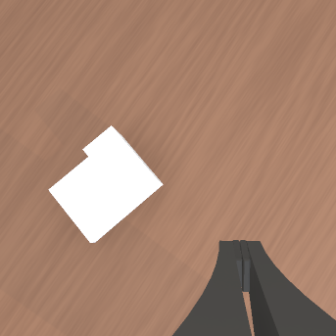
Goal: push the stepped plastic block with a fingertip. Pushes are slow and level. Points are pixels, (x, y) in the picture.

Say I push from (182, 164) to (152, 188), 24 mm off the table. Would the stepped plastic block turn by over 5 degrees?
Yes.
